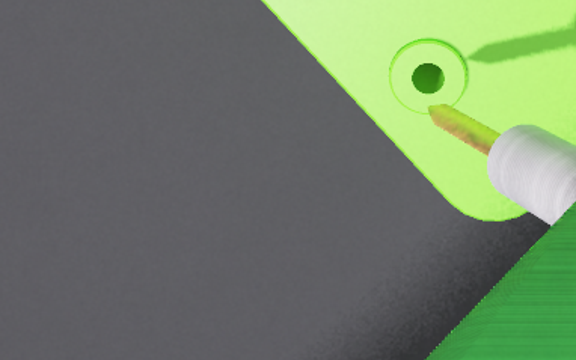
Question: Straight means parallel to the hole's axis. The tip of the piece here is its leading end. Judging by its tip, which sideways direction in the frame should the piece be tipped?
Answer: Right
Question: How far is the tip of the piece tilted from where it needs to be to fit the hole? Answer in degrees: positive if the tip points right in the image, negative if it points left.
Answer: -22°
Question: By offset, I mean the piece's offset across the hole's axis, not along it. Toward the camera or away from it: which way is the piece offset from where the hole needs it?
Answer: Toward
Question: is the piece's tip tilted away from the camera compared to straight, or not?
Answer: yes
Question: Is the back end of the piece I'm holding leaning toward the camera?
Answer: Yes.
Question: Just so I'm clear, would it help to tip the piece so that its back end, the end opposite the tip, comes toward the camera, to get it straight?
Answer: No
